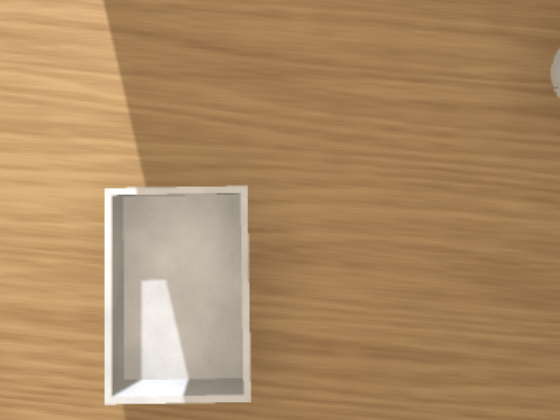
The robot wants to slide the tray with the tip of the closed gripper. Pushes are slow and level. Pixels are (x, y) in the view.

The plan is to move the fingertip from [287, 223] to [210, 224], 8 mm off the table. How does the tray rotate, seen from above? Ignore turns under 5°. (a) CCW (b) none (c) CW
a
